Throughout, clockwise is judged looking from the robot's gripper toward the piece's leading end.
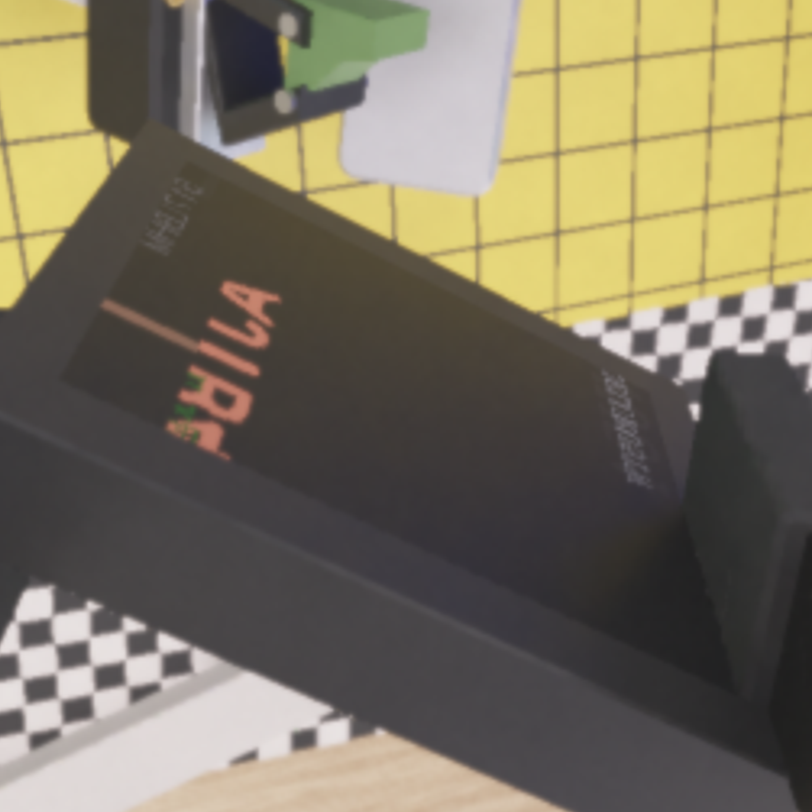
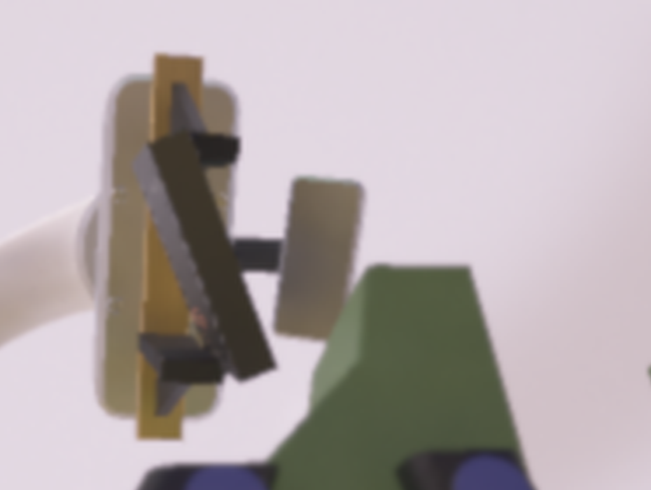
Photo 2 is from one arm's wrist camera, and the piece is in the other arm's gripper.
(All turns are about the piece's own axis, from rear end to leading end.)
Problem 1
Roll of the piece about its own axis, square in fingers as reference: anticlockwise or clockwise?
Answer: Clockwise
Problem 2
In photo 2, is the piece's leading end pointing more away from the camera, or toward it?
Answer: Toward
